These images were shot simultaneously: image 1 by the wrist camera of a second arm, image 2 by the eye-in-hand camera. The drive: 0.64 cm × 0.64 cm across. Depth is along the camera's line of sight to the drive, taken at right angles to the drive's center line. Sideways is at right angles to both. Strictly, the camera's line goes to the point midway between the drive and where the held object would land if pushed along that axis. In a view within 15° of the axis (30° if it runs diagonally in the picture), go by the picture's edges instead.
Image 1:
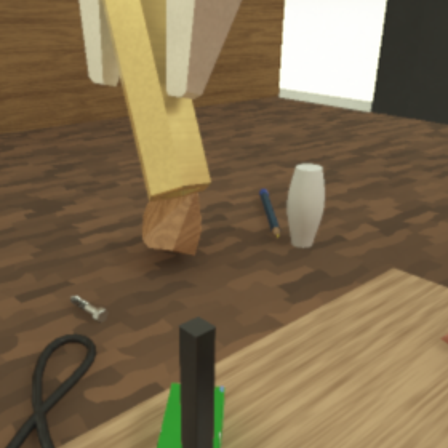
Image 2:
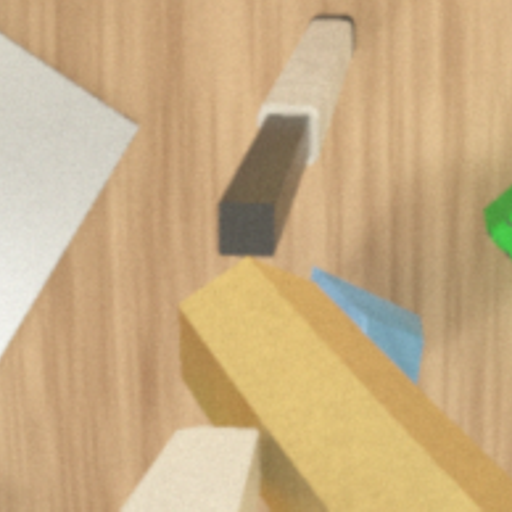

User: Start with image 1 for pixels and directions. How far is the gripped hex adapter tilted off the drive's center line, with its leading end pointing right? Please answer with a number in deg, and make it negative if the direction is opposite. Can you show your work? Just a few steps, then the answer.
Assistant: Leading end at (179, 193)
30 mm back along its center line: (146, 53)
If it were straight, that would be at (176, 36)
The difference has a component of 33.5 px left
At about 5.09 px/mm, that's 33.5 / 5.09 = 6.6 mm
Its tail end leans asin(6.6 / 30) = 13° that way, so its leading end points right
=> 13

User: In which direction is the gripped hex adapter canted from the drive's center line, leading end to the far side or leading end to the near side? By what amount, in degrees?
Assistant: 26 degrees to the near side

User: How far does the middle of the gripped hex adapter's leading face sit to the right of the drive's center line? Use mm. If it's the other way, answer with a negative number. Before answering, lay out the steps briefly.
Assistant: Leading end at (179, 193), drive at (197, 326)
Gap along the axis ≈ 31.2 mm
Pushed straight on, it lands at (181, 320)
Its miss has a component of 15.3 px left
Scale that way ≈ 4.28 px/mm
Offset = 15.3 / 4.28 = 3.6 mm
=> -3.6

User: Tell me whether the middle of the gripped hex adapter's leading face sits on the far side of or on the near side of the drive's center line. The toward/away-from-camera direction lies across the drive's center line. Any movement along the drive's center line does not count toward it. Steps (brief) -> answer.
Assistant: Image 1: leading end at (179, 193), drive at (197, 326)
Image 2: leading end at (247, 328), drive at (246, 230)
Let g be the gap along the axis, d the offset away from image 1's camera, and s the offset to the right in image 1
s ≈ -3.6 mm
In image 1 it looks 27.7 mm out along the axis: 0.84 g + 0.54 d + 0.01 s = 27.7
In image 2 it looks 3.6 mm across the axis (right is positive): 0.96 d - 0.29 s = 3.6
Solving: g = 31.3 mm, d = 2.7 mm
=> far side
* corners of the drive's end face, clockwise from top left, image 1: (177, 325), (198, 316), (216, 327), (196, 337)
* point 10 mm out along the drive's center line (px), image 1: (197, 288)
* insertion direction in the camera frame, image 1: [0.01, 0.89, 0.45]
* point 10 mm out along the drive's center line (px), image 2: (233, 259)
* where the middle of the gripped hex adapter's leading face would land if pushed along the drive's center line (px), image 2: (285, 222)
